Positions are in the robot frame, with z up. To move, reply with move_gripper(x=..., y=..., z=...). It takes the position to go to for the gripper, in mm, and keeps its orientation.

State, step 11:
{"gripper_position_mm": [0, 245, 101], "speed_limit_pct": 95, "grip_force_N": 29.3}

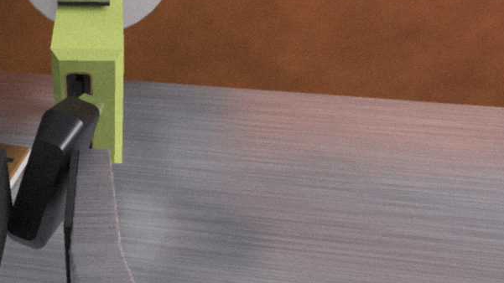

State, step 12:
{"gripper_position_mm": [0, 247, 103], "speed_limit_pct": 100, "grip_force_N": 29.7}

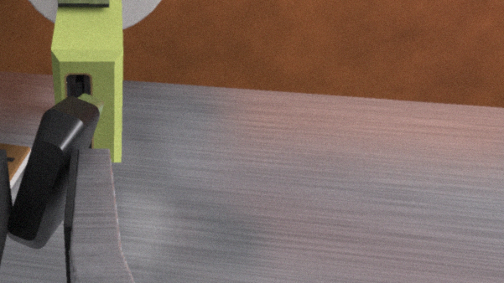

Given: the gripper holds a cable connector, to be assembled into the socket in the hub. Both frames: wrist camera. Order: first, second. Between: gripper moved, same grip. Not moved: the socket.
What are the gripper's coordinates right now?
[0, 247, 103]
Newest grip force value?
29.7 N
